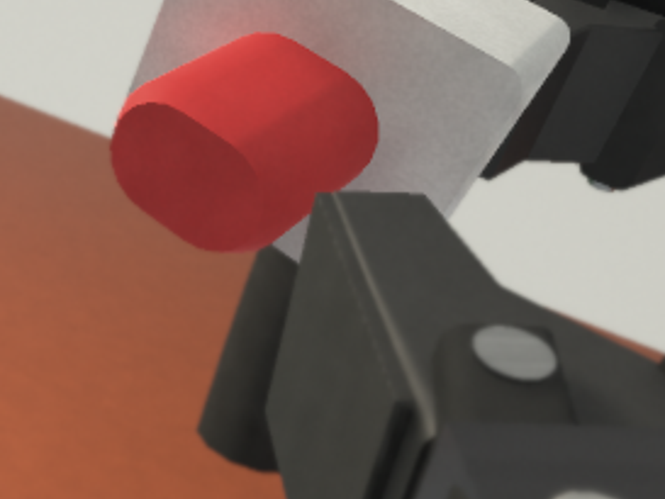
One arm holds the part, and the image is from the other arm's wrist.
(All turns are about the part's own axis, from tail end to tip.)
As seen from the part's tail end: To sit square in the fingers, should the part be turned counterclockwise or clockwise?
Clockwise
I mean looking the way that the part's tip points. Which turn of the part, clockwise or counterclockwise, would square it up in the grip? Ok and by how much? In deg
8 degrees clockwise
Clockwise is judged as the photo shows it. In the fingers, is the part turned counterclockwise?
No
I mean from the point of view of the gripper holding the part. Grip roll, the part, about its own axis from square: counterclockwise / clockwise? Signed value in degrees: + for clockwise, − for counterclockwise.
-8
